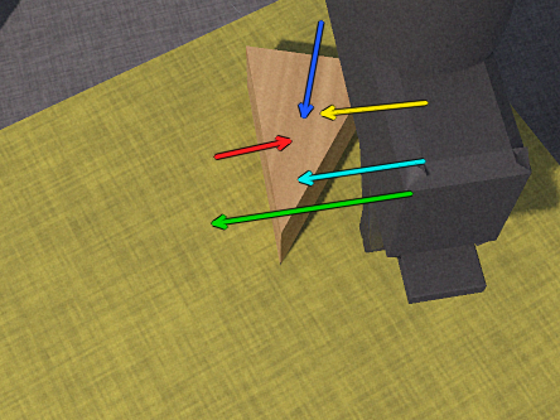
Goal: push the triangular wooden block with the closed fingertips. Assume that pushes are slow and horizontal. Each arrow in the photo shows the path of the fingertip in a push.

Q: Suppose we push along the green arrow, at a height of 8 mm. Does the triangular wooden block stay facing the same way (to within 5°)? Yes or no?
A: No
